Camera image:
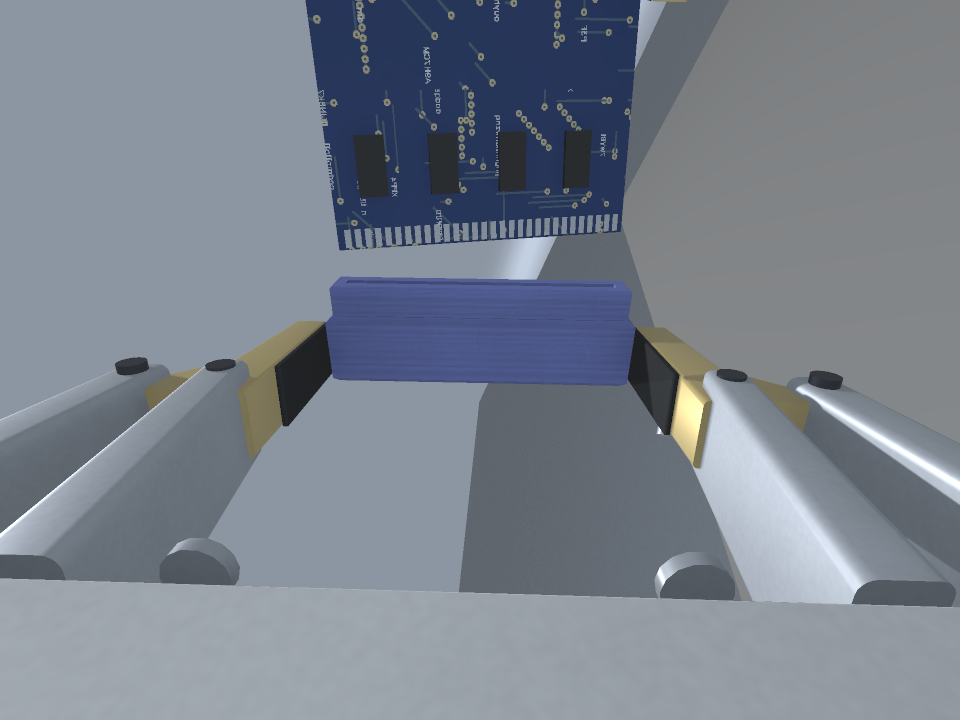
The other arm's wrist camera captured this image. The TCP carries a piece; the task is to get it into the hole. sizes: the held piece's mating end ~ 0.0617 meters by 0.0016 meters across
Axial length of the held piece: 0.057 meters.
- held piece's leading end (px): x=487, y=240
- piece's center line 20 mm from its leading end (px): x=485, y=138
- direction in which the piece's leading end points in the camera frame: [0.03, 0.92, 0.39]
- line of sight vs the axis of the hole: 72 degrees
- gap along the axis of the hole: 11.1 mm
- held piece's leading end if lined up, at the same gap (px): x=480, y=235
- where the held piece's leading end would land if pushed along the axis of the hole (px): x=486, y=289
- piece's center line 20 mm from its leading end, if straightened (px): x=488, y=138
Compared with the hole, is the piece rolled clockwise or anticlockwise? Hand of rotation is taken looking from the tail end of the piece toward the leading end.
anticlockwise
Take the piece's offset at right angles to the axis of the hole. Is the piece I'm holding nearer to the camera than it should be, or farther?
It's nearer than it should be.
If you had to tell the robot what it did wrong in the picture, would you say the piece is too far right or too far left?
I'd say it's too far right.
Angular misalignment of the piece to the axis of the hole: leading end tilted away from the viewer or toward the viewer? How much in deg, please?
3 degrees toward
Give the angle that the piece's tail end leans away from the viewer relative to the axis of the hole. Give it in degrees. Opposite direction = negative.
3
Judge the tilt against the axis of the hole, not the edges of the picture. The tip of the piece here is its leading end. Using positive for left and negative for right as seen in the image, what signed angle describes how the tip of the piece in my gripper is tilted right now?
-2°
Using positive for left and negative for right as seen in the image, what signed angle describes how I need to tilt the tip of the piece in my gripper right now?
2°
